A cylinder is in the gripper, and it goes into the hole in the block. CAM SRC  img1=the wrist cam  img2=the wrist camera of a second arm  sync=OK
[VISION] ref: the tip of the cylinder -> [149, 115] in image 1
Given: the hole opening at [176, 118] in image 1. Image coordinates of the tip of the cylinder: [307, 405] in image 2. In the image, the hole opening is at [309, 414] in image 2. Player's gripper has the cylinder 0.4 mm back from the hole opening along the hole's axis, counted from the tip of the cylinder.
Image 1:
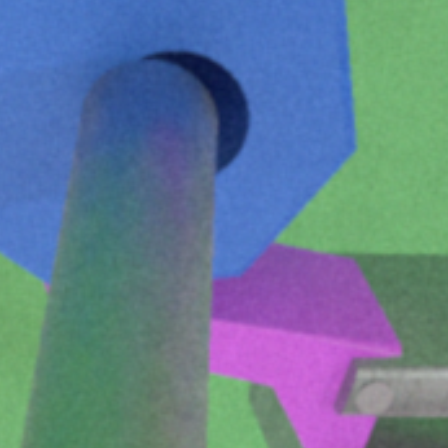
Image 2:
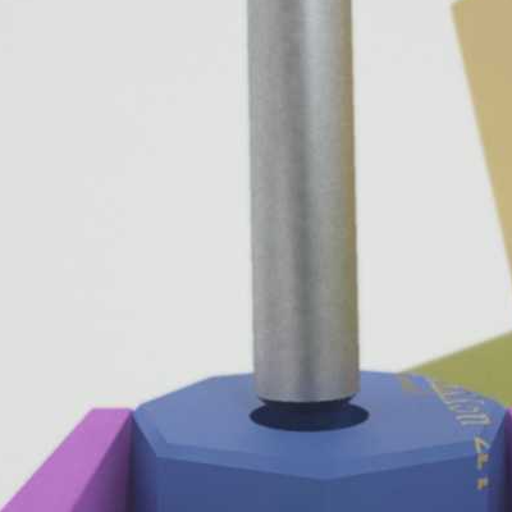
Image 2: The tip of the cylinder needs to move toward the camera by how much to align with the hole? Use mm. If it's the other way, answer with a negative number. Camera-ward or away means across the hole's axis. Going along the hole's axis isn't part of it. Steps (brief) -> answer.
Image 2: tip at [307, 405], hole at [309, 414]
Image 1: tip at [149, 115], hole at [176, 118]
Let g be the gap along the axis, d the offset away from image 2's camera, and s the offset to the right in image 2
s ≈ -0.3 mm
In image 2 it looks 1.1 mm out along the axis: 0.97 g + 0.26 d = 1.1
In image 1 it looks -2.8 mm across the axis (right is positive): -0.96 d + 0.3 s = -2.8
Solving: g = 0.4 mm, d = 2.8 mm
=> 2.8
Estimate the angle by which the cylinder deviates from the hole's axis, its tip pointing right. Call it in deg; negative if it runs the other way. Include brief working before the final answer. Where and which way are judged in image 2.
Tip at [307, 405]
50 mm back along its center line: [299, 24]
If it were straight, that would be at [305, 20]
The difference has a component of 6.1 px left
At about 7.67 px/mm, that's 6.1 / 7.67 = 0.8 mm
Its tail end leans asin(0.8 / 50) = 1° that way, so its tip points right
=> 1
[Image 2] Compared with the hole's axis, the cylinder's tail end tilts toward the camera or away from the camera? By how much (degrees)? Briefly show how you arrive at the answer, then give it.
If it were straight, the cylinder would be seen about 76° from end-on
It's seen about 78° from end-on
Its tail end leans 78 - 76 = 2° away from the camera, so its tip points toward the camera
=> away, 2°
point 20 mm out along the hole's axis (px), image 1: [179, 203]
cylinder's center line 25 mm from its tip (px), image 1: [138, 224]
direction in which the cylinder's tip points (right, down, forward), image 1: [-0.05, -0.52, 0.85]
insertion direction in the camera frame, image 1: [-0.10, -0.51, 0.85]
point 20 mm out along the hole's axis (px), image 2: [308, 255]
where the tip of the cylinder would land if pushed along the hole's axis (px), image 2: [307, 408]
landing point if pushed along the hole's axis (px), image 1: [149, 114]
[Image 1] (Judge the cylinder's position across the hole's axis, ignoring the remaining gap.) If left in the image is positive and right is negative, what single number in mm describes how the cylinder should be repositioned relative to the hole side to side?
-2.8 mm
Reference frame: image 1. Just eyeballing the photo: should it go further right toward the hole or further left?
It should go further right.
